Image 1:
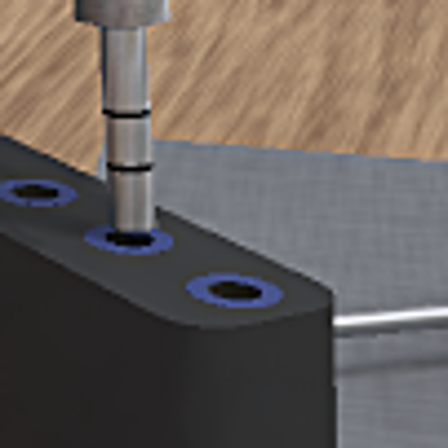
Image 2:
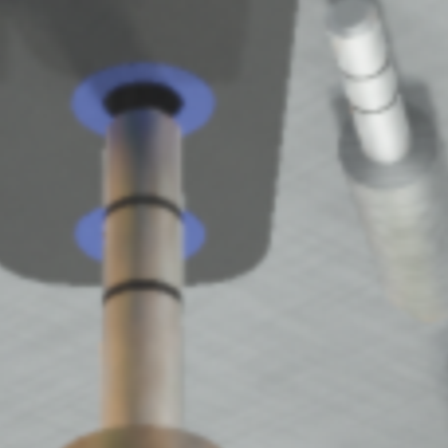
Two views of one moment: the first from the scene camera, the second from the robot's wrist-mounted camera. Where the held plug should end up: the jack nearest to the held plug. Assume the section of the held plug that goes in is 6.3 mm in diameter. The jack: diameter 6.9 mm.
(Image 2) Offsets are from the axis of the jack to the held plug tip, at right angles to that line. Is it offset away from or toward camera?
Away
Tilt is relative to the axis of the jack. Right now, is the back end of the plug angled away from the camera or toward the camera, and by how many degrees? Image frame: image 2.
Toward the camera, 3 degrees
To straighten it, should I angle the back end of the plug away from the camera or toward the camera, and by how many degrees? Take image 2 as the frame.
Away from the camera, 3 degrees
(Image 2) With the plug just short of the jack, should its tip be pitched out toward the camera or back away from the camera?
Out toward the camera
